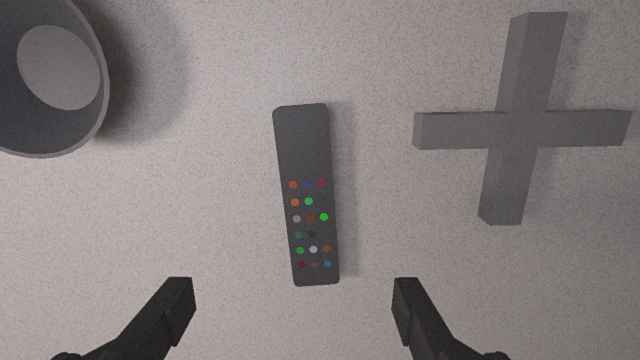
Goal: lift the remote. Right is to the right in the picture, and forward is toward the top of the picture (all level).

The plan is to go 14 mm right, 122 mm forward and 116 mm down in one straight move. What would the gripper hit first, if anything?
Nothing
